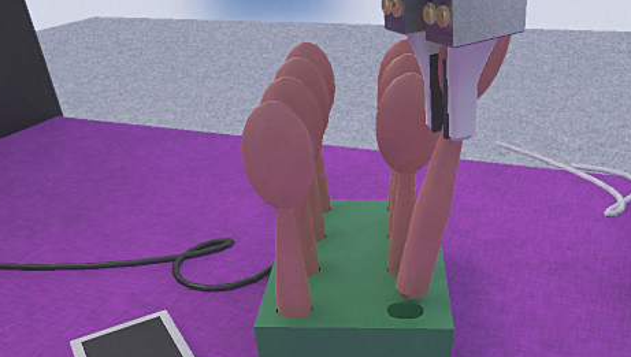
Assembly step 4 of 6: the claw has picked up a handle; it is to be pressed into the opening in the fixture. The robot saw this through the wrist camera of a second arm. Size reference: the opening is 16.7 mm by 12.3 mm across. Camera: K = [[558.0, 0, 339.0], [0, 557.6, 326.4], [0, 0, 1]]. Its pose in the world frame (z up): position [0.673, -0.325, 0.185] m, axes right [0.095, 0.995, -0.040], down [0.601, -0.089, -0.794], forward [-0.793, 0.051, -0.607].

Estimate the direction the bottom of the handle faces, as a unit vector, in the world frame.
[-0.02, -0.18, -0.98]
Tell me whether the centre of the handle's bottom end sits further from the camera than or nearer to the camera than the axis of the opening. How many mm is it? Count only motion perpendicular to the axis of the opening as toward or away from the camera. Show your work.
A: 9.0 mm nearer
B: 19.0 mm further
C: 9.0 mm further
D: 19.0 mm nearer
Bottom at (409, 295), opening at (405, 310)
Gap along the axis ≈ 2.3 mm
Pushed straight in, it lands at (409, 299)
Its miss has a component of 11.3 px further from the camera
Scale that way ≈ 1.26 px/mm
Offset = 11.3 / 1.26 = 9.0 mm
Answer: C
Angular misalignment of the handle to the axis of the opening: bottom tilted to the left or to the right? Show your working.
Bottom at (409, 295)
50 mm back along its center line: (436, 194)
If it were straight, that would be at (414, 192)
The difference has a component of 22.2 px to the right
At about 2.5 px/mm, that's 22.2 / 2.5 = 8.9 mm
Its top leans asin(8.9 / 50) = 10° that way, so its bottom points to the left
Answer: Left
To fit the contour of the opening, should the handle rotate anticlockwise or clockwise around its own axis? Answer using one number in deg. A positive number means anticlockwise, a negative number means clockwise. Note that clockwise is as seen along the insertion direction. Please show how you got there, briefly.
Across its bottom, its midline runs from (400, 296) to (418, 294)
Matched to the opening, that would run from (399, 293) to (419, 296)
So it's rolled about 25° anticlockwise
Answer: -25
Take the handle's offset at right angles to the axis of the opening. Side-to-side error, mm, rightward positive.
1.8 mm
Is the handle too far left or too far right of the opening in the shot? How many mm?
Right, 1.8 mm
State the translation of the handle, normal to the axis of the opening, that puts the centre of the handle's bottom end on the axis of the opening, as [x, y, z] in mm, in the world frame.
[8.4, -3.7, 0.0]
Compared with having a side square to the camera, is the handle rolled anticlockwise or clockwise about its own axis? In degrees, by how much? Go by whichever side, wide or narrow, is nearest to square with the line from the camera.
Anticlockwise, 35°
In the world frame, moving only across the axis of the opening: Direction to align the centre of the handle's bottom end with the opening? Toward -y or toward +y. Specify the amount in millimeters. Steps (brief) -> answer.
Move to the right ≈ -1.8 mm, along [0.21, 0.98, 0.00]
Move further from the camera ≈ -9.0 mm, along [-0.98, 0.21, 0.00]
y: -1.8 × 0.98 + -9.0 × 0.21 = -3.7 mm
Answer: -y, 3.7 mm
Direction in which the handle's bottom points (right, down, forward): [-0.14, 0.78, 0.60]
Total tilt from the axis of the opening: 10°
